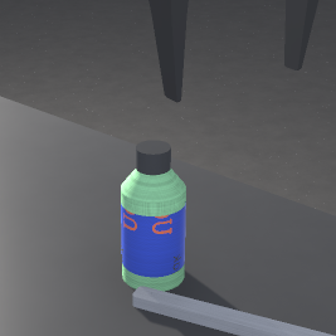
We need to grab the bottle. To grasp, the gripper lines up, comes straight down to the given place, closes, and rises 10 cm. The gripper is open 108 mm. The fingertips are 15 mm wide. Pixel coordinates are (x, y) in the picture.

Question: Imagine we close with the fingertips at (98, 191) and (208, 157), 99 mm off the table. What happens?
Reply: It's held firmly, and lifts cleanly.
